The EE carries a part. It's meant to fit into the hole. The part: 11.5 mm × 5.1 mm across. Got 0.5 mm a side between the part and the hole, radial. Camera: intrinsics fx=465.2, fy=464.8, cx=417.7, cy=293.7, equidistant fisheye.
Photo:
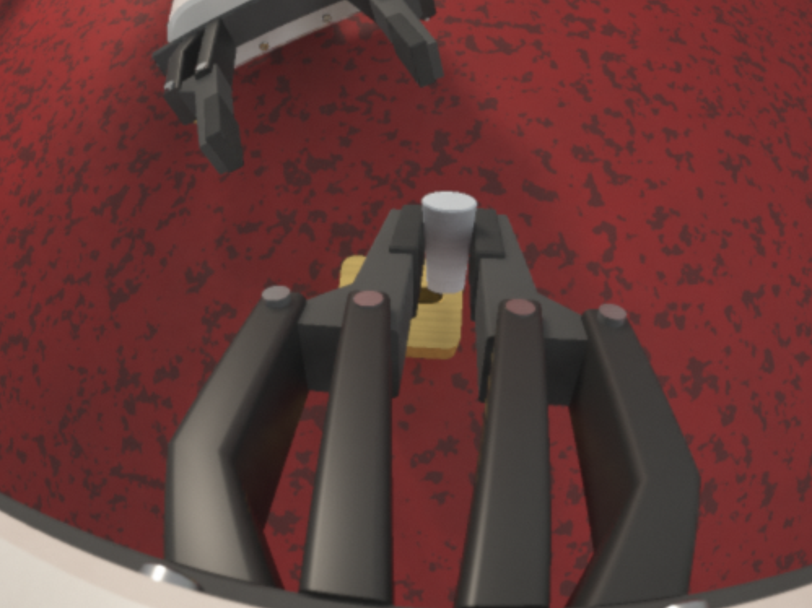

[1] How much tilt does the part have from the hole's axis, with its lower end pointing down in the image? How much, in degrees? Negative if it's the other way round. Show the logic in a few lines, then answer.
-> Lower end at [445, 286]
50 mm back along its center line: [449, 206]
If it were straight, that would be at [448, 230]
The difference has a component of 24.6 px up in the image
At about 4.36 px/mm, that's 24.6 / 4.36 = 5.6 mm
Its top leans asin(5.6 / 50) = 6° that way, so its lower end points down in the image
Answer: 6
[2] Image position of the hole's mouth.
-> [425, 295]
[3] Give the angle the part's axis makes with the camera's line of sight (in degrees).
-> 20 degrees
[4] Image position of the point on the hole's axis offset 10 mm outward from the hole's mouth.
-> [424, 288]
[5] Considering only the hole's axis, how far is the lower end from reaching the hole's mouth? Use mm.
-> Hard to tell from nearly end-on: about 4 to 21 mm. A look from the side would settle it.
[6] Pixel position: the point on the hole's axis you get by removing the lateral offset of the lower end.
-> [423, 285]
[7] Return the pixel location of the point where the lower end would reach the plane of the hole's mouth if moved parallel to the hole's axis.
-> [444, 296]
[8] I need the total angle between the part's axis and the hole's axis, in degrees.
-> 6 degrees
